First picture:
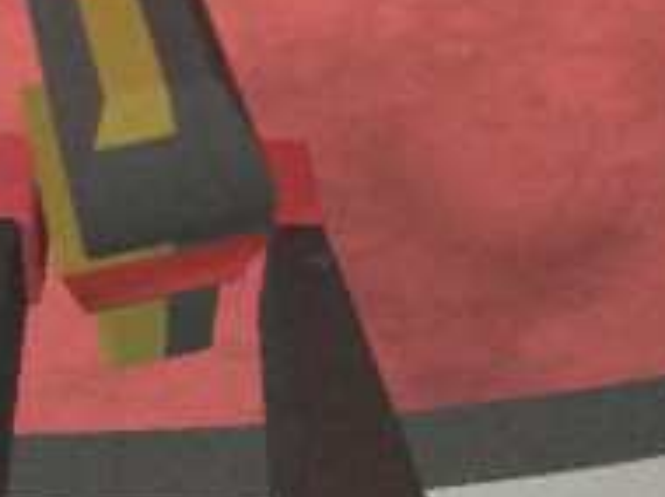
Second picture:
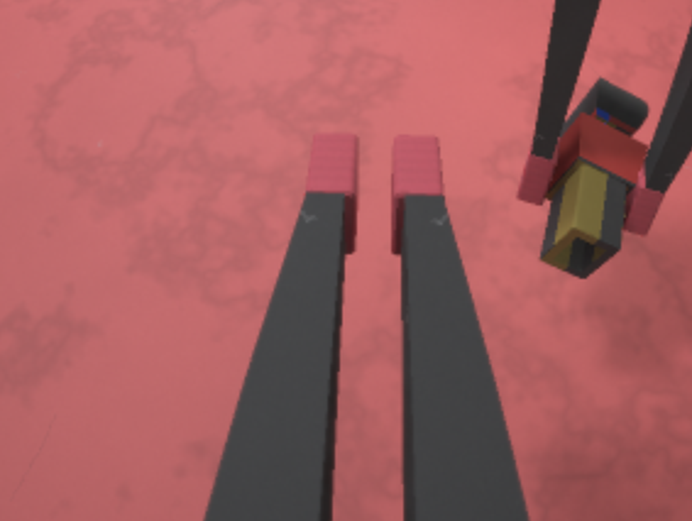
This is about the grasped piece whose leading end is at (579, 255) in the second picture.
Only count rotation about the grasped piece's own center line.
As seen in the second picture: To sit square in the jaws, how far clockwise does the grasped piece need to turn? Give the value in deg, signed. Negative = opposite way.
-15
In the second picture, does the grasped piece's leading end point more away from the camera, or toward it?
Toward
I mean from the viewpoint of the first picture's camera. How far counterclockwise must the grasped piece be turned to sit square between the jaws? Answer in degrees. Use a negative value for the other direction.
-15
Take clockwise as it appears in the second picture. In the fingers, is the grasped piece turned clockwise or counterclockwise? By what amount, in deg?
Clockwise, 15°
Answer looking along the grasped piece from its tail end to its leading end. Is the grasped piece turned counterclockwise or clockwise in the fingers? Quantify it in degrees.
Counterclockwise, 15°
